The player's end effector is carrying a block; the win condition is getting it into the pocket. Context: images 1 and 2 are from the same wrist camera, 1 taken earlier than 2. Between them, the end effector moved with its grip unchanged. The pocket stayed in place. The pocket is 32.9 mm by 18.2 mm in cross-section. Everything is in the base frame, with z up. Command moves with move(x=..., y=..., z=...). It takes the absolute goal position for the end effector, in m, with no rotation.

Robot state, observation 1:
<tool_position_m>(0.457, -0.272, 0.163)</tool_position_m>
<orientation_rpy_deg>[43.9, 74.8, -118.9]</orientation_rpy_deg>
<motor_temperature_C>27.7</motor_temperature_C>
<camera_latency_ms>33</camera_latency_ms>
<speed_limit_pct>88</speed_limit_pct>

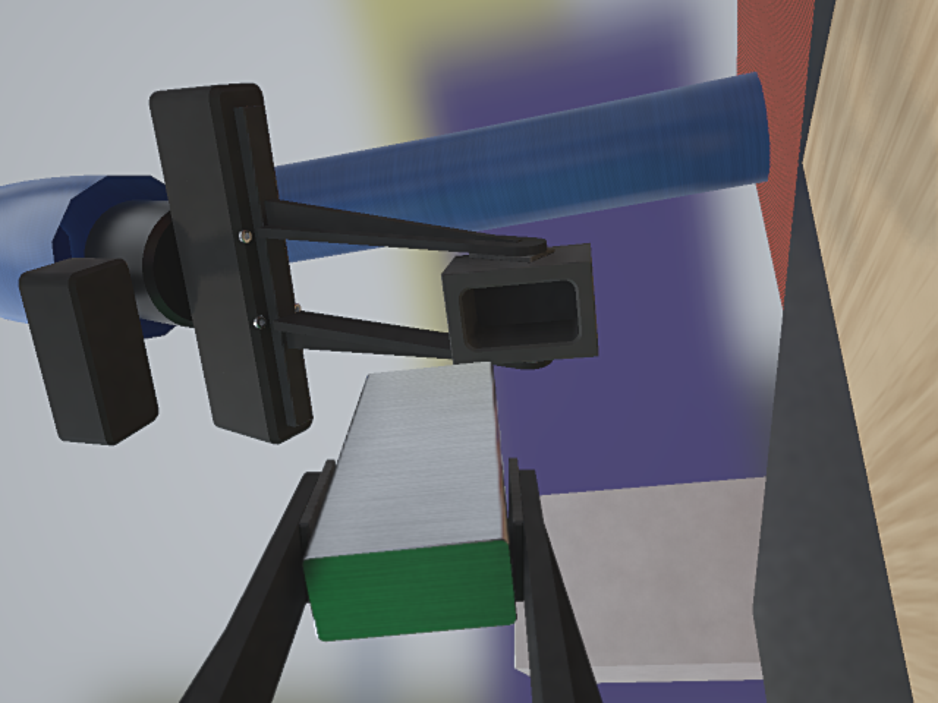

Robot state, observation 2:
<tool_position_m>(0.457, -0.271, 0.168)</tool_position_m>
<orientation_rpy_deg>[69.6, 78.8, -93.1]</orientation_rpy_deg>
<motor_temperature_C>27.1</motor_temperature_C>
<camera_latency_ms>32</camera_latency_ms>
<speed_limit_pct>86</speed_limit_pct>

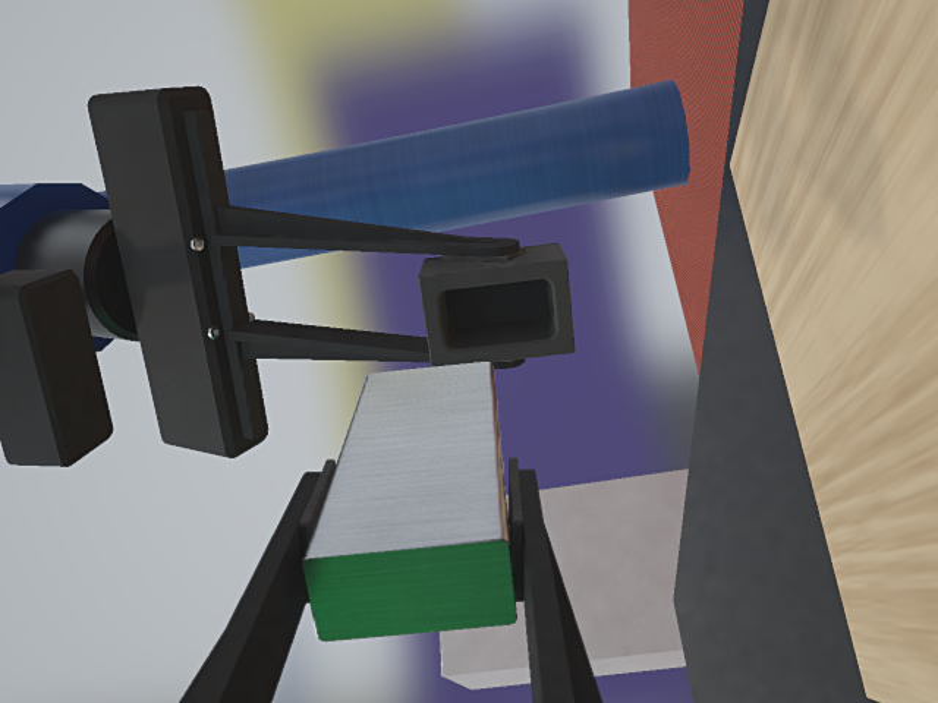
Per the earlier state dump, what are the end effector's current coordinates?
(0.457, -0.271, 0.168)
